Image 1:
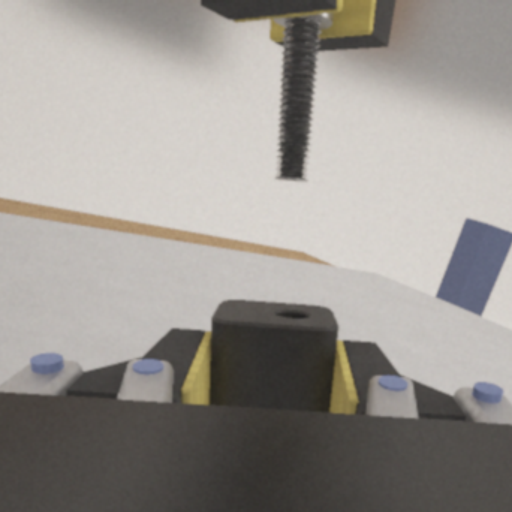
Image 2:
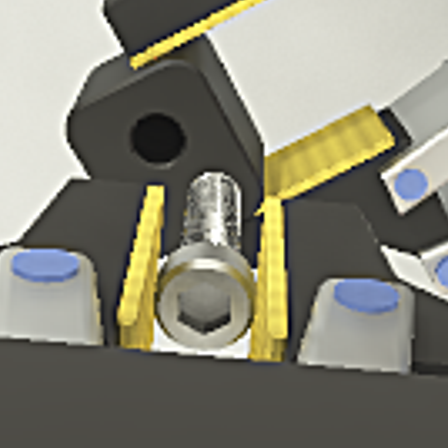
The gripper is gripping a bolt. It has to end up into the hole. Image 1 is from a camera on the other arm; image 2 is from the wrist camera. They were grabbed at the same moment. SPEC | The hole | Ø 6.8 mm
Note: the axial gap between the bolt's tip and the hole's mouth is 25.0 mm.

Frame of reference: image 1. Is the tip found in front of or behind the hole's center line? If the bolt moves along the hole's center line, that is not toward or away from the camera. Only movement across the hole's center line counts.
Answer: In front
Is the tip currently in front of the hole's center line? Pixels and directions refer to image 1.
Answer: Yes
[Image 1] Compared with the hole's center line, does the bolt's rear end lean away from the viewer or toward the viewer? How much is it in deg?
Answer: 0 degrees
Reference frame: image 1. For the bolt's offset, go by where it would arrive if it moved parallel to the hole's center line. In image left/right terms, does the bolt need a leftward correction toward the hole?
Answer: No
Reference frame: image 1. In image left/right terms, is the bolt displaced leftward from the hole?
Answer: Yes
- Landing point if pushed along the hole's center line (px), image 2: (221, 128)
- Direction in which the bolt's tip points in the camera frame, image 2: [-0.01, -0.45, 0.89]
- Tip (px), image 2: (214, 197)
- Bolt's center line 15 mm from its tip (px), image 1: (298, 82)
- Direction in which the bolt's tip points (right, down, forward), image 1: [-0.08, 0.95, 0.31]
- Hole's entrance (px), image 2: (157, 141)
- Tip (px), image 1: (291, 180)
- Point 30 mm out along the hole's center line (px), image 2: (135, 227)
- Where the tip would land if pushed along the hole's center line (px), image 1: (281, 323)
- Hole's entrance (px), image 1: (292, 313)
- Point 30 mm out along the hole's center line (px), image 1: (305, 154)
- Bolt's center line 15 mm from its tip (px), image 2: (209, 250)
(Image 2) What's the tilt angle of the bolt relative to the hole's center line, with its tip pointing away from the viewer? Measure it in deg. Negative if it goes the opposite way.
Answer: 0
